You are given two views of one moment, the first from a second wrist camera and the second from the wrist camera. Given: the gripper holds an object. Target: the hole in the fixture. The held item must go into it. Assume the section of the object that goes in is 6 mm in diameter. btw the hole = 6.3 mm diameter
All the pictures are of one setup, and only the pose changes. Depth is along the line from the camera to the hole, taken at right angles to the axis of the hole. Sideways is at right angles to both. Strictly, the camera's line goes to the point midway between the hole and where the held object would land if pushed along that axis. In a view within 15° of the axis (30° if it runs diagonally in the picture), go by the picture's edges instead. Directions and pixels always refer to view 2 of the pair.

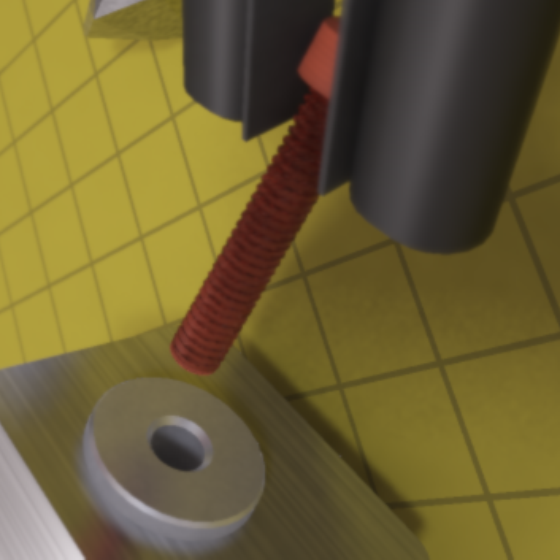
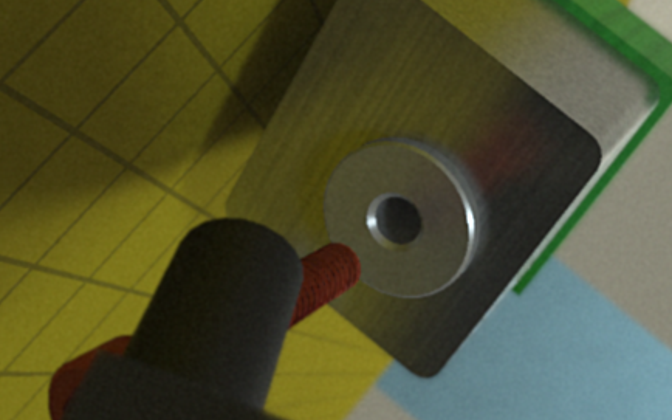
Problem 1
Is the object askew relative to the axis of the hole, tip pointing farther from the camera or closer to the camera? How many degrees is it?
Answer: 2.7 deg farther

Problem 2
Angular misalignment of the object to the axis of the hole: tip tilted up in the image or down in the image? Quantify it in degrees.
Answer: 2.9 deg down

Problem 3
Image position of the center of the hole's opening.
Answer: [395, 222]

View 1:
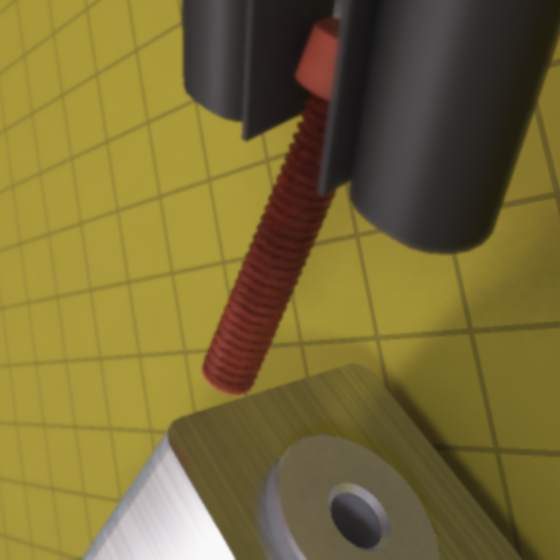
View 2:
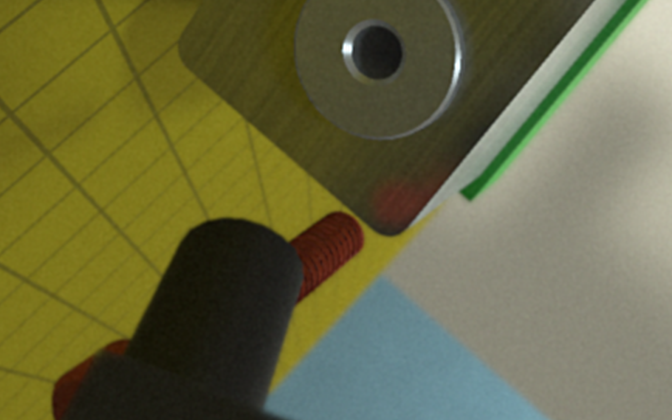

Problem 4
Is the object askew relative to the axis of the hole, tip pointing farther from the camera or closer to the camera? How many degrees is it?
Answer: 9.9 deg closer

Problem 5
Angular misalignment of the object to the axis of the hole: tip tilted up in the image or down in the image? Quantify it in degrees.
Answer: 5.3 deg up

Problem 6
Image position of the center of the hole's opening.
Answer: [374, 53]
